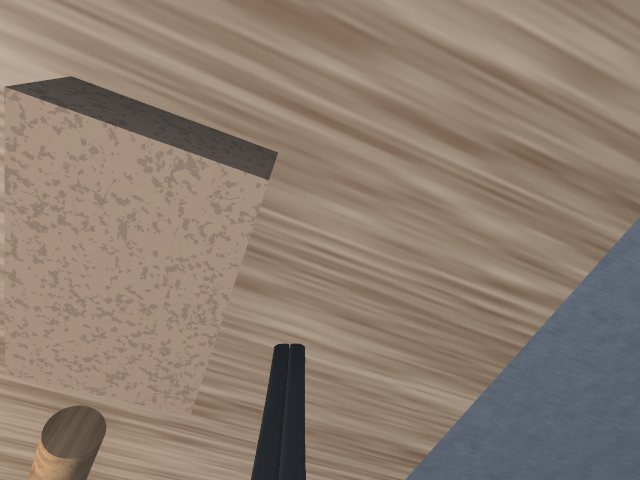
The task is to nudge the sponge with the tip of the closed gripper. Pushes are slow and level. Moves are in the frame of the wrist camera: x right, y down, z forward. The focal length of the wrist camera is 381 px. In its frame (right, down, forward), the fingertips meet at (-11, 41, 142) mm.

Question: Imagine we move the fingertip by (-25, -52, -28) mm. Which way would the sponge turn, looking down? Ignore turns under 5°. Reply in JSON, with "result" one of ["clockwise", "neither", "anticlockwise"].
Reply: {"result": "anticlockwise"}

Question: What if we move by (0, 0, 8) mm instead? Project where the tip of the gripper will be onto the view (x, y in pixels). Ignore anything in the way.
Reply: (291, 344)

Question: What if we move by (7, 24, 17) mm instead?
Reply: (308, 396)

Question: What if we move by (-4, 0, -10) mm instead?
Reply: (277, 358)

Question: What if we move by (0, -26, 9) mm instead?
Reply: (291, 277)
